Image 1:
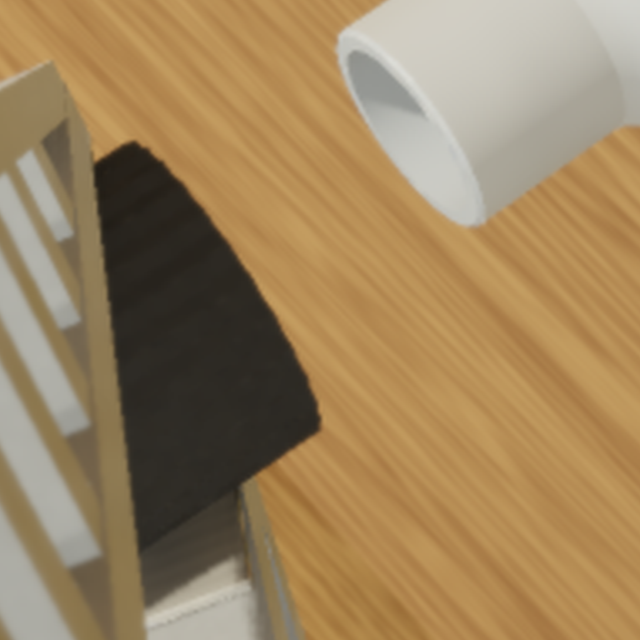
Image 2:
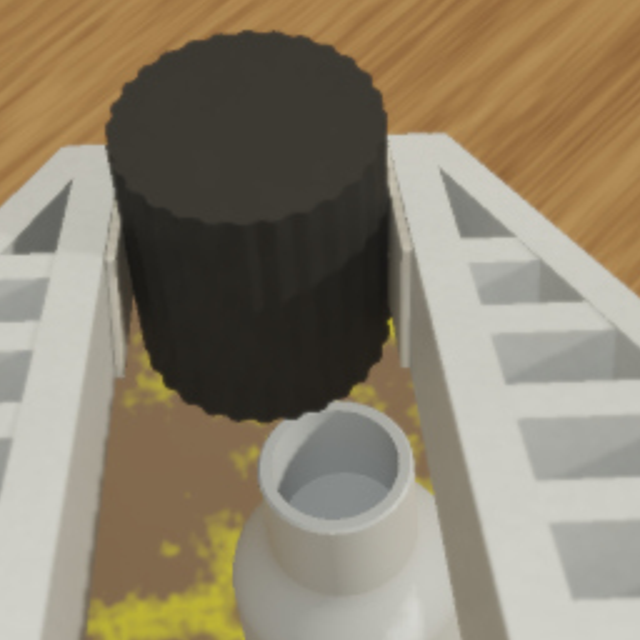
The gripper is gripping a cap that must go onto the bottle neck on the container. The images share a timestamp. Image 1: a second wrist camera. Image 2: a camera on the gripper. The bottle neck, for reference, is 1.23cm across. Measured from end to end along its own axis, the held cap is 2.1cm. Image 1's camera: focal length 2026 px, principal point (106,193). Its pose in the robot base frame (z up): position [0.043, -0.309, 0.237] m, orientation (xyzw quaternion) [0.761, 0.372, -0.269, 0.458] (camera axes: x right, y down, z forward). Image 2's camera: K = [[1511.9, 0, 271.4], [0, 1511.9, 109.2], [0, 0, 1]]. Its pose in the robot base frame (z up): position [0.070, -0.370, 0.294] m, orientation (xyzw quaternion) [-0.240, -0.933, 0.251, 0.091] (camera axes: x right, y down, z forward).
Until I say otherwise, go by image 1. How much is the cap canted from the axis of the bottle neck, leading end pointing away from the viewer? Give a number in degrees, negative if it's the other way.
1

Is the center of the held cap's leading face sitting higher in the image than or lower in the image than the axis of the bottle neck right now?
Lower

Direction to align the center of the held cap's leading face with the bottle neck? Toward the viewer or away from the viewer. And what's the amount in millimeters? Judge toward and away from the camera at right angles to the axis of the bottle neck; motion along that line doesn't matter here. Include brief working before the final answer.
Image 1: leading end at (221,286), bottle neck at (405,131)
Image 2: leading end at (266,320), bottle neck at (334,463)
Let g be the gap along the axis, d the offset away from image 1's camera, and s the offset downward in image 1
s ≈ 1.2 mm
In image 1 it looks 12.9 mm out along the axis: 0.97 g + 0.26 d = 12.9
In image 2 it looks 11.1 mm out along the axis: 0.57 g + 0.75 d - 0.34 s = 11.1
Solving: g = 11.5 mm, d = 6.6 mm
Final answer: Toward, 6.6 mm
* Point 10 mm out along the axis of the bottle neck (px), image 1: (249,239)
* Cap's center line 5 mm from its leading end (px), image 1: (144,336)
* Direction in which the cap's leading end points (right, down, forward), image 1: [0.83, -0.53, 0.15]
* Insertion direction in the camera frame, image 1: [0.82, -0.56, 0.12]
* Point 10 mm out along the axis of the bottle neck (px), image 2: (324,385)
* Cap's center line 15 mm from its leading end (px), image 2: (251,181)
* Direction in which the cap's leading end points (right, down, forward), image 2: [0.06, 0.73, 0.68]
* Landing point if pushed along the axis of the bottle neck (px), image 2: (281,412)
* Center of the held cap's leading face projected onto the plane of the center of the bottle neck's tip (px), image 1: (393,167)

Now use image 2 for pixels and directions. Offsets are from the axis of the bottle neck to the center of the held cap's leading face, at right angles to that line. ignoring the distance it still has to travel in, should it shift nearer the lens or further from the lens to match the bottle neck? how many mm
nearer the lens, 5.6 mm

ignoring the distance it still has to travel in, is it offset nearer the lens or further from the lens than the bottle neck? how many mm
further from the lens, 5.6 mm
